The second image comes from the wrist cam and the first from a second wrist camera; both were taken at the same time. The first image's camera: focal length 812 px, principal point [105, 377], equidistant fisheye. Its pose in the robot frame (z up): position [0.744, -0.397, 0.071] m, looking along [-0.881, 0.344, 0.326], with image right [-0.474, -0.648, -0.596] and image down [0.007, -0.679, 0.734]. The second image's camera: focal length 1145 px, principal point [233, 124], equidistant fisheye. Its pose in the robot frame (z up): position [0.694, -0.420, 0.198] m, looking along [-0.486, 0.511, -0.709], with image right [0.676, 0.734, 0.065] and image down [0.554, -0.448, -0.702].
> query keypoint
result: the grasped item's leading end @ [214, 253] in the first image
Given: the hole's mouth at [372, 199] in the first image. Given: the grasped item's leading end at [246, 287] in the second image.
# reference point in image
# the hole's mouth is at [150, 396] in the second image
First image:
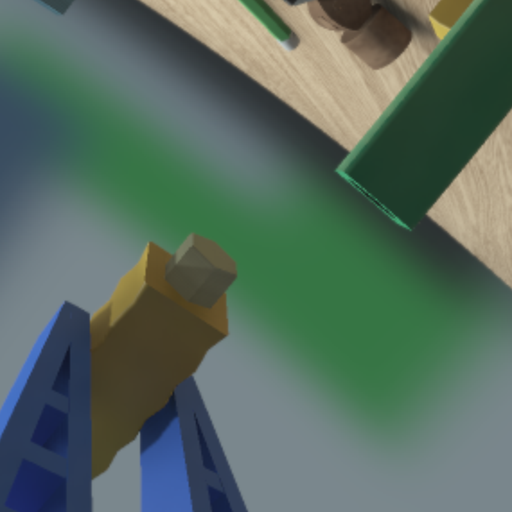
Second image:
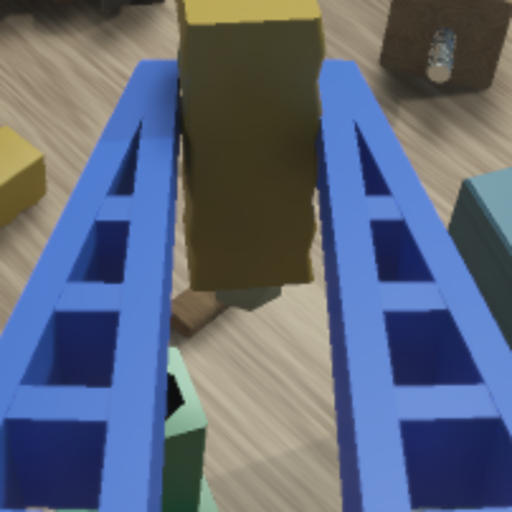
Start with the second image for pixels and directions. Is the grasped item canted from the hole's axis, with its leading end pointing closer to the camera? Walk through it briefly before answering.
Leading end at [246, 287]
30 mm back along its center line: [247, 80]
If it were straight, that would be at [267, 113]
The difference has a component of 35.3 px farther from the camera
At about 6.59 px/mm, that's 35.3 / 6.59 = 5.4 mm
Its rear end leans asin(5.4 / 30) = 10° that way, so its leading end points closer to the camera
Final answer: yes
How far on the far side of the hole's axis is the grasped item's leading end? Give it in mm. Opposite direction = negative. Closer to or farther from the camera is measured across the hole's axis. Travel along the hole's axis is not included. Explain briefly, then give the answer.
The second image: leading end at [246, 287], hole at [150, 396]
The first image: leading end at [214, 253], hole at [372, 199]
Let g be the gap along the axis, d the offset away from the second image's camera, and s the offset to the right in the second image
s ≈ 11.2 mm
In the second image it looks 13.5 mm out along the axis: 0.52 g + 0.86 d - 0.06 s = 13.5
In the first image it looks 20.1 mm out along the axis: 1.0 g + 0.04 d - 0.02 s = 20.1
Solving: g = 20.2 mm, d = 4.3 mm
Final answer: 4.3
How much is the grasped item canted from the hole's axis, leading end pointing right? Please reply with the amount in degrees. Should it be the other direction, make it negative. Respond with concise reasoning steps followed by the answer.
Leading end at [246, 287]
30 mm back along its center line: [247, 80]
If it were straight, that would be at [267, 113]
The difference has a component of 21.1 px left
At about 9.52 px/mm, that's 21.1 / 9.52 = 2.2 mm
Its rear end leans asin(2.2 / 30) = 4° that way, so its leading end points right
Final answer: 4
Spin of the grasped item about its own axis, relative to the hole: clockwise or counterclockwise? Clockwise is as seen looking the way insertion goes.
clockwise
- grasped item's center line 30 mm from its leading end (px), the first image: [98, 394]
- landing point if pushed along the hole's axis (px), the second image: [235, 374]
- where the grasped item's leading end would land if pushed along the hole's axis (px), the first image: [305, 143]
